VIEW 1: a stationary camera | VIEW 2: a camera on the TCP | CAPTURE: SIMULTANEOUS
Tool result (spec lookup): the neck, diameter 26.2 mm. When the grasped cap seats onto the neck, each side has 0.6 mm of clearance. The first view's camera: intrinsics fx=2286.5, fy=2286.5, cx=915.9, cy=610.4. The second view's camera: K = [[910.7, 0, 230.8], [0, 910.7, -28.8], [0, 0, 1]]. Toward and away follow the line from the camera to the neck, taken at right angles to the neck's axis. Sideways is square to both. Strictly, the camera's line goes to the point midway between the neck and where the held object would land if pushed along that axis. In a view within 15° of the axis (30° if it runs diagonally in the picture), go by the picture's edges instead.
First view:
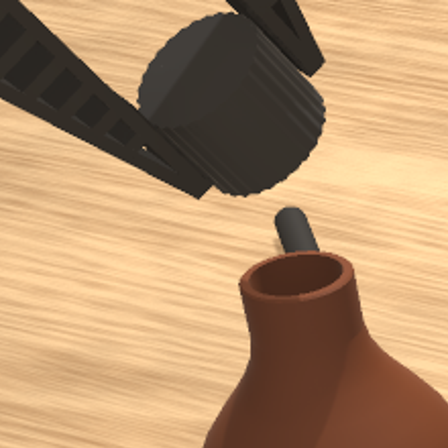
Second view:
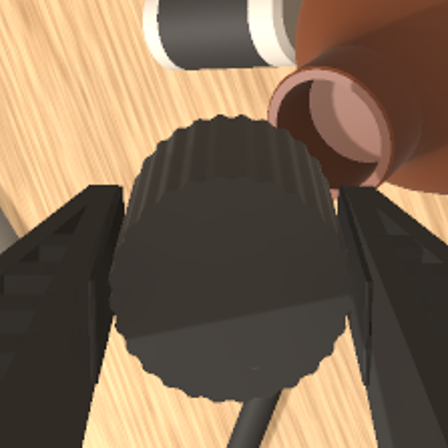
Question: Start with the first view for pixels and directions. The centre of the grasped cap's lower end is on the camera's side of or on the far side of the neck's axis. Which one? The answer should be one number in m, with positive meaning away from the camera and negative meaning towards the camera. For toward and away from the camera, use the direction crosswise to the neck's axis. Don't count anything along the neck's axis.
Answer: 0.000
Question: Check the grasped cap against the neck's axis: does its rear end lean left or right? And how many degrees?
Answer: 27.7° left
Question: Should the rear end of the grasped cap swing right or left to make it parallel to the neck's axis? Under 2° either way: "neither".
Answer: Right
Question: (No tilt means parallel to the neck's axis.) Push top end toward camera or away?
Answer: away
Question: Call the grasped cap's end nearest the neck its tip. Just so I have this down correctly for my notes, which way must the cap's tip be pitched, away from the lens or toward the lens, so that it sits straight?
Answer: Toward
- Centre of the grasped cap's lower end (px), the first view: (266, 139)
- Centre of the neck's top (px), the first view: (296, 274)
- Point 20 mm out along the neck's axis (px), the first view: (279, 194)
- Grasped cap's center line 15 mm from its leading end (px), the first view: (224, 96)
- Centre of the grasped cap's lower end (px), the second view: (230, 211)
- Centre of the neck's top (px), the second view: (327, 135)
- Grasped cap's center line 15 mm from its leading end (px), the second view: (230, 257)
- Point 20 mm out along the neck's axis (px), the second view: (272, 177)
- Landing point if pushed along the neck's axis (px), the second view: (328, 134)
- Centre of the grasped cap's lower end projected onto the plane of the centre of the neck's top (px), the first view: (295, 275)
